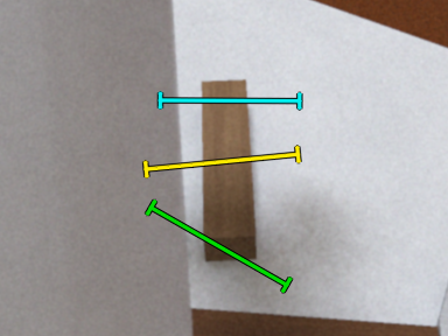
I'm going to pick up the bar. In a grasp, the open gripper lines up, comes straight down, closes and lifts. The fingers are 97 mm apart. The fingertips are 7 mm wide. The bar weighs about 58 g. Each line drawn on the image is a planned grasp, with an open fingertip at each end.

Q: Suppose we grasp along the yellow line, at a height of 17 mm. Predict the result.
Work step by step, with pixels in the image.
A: Open fingertips: [146, 169] and [297, 154]
Way in: clear.
The fingers overlap it by 7 mm from their tips.
Width at the pads: 30 mm
Once gripped, the pads press on it head-on.
Weight: about 58 g
Center of mass: [227, 164], 1 mm horizontally from the middle of where it's gripped
The pads can hold that.
Answer: It's held firmly, and lifts cleanly.
